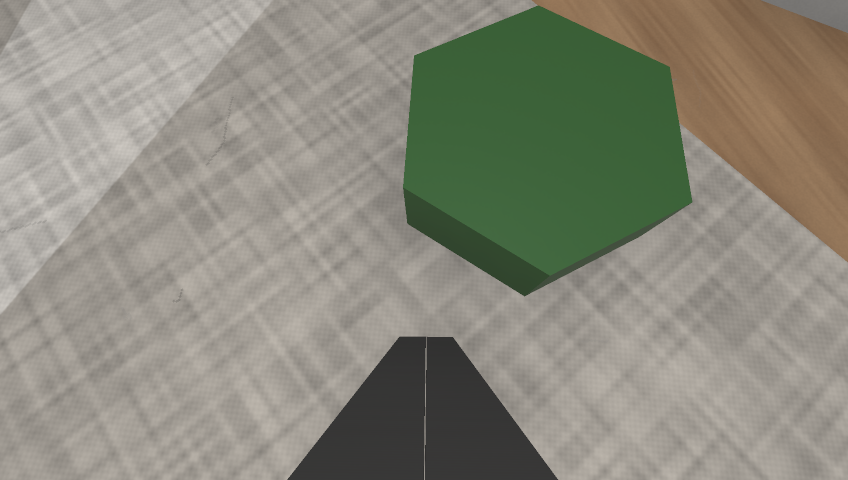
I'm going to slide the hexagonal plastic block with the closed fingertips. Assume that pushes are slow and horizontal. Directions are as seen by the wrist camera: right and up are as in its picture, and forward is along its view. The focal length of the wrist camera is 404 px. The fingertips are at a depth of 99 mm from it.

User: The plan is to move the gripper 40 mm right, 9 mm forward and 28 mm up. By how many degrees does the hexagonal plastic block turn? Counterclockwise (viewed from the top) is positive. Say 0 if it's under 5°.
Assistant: 24

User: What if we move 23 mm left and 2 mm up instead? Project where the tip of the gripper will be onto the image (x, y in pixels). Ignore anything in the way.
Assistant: (332, 350)
